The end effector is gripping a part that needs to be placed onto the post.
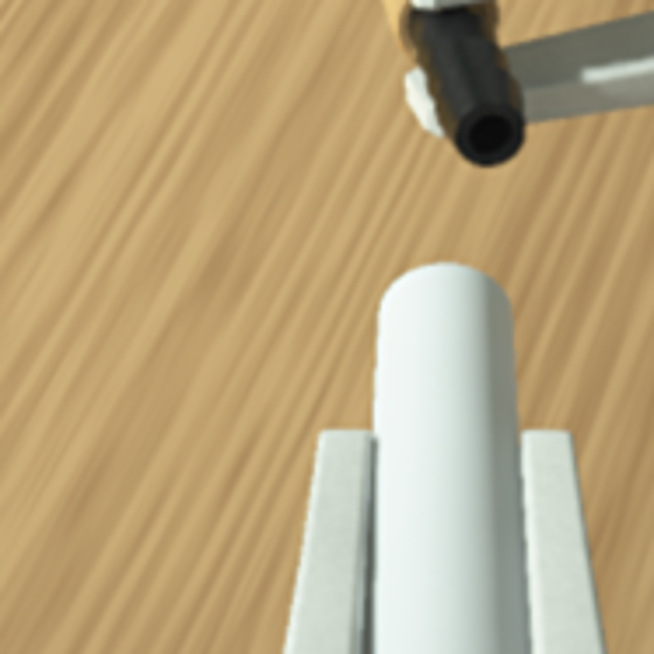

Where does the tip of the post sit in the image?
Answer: [490, 135]

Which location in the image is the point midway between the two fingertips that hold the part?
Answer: [446, 463]

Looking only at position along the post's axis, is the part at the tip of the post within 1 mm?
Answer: No

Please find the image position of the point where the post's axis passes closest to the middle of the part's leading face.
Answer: [512, 191]

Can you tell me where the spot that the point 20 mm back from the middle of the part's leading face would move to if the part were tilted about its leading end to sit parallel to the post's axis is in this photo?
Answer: [486, 458]

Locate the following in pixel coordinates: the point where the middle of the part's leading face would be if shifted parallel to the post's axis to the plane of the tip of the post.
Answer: [429, 252]

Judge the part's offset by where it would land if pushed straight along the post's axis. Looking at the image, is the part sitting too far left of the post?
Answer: Yes

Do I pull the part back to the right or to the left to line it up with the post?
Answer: right

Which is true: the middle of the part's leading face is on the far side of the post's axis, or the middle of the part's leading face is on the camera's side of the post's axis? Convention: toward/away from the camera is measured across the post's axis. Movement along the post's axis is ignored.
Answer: Far side

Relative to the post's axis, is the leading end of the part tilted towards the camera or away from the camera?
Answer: Towards

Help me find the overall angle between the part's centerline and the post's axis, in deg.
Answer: 11
